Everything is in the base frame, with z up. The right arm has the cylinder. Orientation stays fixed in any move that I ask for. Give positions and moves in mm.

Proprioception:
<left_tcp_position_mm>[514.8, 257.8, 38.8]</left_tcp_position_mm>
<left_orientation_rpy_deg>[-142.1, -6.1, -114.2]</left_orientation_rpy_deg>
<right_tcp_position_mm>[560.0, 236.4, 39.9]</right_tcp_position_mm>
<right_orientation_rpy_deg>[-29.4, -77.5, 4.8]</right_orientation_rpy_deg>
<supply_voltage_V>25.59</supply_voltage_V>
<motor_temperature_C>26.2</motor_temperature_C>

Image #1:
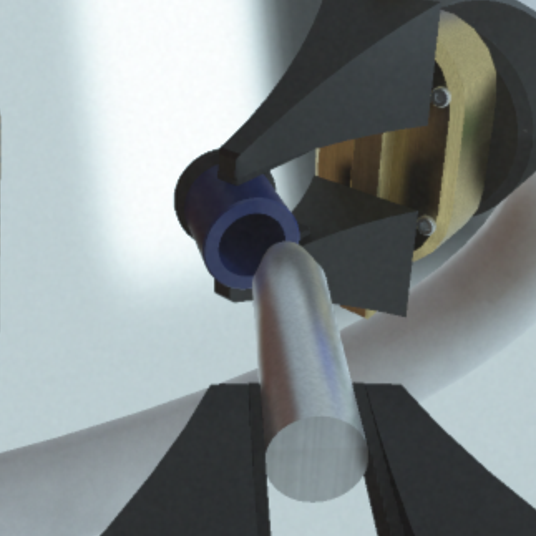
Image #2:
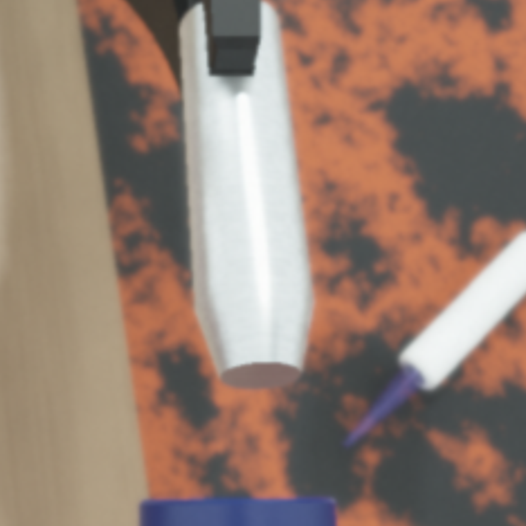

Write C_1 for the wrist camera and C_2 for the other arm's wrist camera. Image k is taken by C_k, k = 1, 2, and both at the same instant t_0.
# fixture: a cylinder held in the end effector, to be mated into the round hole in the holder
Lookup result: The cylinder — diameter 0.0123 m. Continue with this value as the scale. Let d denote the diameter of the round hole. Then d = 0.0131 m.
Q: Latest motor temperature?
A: 26.2 C
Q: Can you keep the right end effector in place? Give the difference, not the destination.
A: [0.0, 0.0, 0.0]
